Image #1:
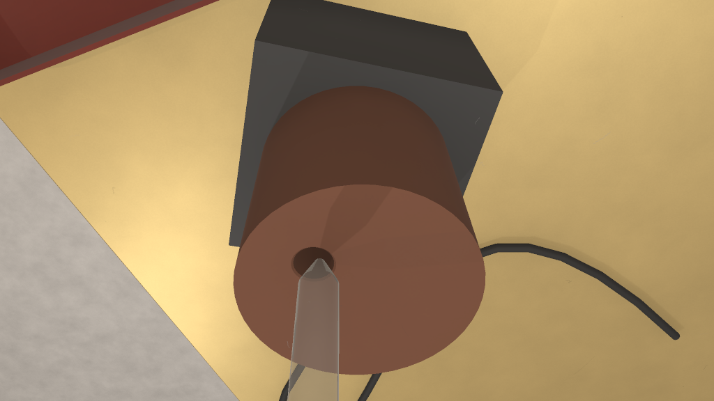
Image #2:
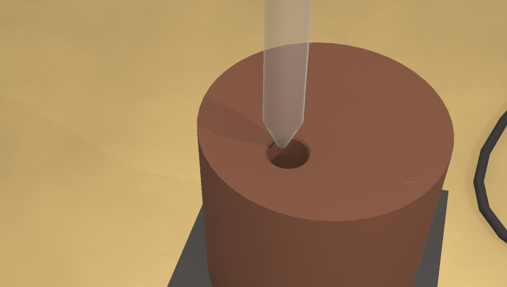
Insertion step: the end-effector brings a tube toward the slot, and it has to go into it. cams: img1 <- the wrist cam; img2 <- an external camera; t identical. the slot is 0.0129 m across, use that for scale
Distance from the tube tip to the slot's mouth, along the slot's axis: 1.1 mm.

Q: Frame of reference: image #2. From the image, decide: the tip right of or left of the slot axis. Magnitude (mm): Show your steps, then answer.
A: Tip at [281, 144], slot at [287, 151]
Gap along the axis ≈ 1.1 mm
Pushed straight in, it lands at [281, 146]
Its miss has a component of 6.3 px left
Scale that way ≈ 3.25 px/mm
Offset = 6.3 / 3.25 = 1.9 mm
=> left, 1.9 mm

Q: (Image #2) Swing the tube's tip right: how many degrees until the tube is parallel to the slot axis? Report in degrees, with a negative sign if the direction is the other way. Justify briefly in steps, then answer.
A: Tip at [281, 144]
30 mm back along its center line: [285, 68]
If it were straight, that would be at [285, 68]
The difference has a component of 0.0 px left
At about 3.61 px/mm, that's 0.0 / 3.61 = 0.0 mm
Its back end leans asin(0.0 / 30) = 0° that way
=> 0

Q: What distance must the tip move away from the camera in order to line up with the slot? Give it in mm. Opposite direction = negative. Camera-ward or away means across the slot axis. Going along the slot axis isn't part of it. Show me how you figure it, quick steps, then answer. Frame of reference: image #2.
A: Image #2: tip at [281, 144], slot at [287, 151]
Image #1: tip at [319, 262], slot at [313, 264]
Let g be the gap along the axis, d the offset away from image #2's camera, and s the offset to the right in image #2
s ≈ -1.9 mm
In image #2 it looks 2.2 mm out along the axis: 0.69 g + 0.72 d = 2.2
In image #1 it looks 1.9 mm across the axis (right is positive): 1.0 d + 0.08 s = 1.9
Solving: g = 1.0 mm, d = 2.1 mm
=> -2.1

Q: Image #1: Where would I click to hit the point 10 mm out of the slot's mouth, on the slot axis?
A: [312, 285]

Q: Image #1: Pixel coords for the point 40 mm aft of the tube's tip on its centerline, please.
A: [314, 362]

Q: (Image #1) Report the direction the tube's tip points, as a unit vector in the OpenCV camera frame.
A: [-0.02, -0.55, 0.84]

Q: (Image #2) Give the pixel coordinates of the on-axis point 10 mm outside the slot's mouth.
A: [289, 128]

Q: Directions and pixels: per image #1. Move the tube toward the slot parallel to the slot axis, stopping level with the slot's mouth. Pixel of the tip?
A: [319, 259]
